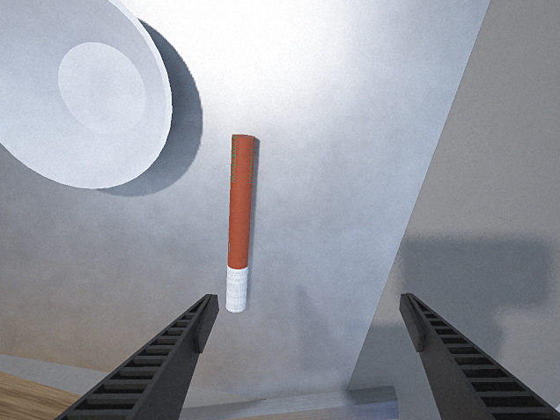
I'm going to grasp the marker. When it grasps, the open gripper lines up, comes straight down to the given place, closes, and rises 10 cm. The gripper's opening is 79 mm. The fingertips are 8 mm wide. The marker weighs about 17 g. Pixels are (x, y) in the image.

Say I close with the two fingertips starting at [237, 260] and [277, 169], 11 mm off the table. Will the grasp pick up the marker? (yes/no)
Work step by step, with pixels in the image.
Way in: a finger hits the marker at [236, 265].
Answer: no
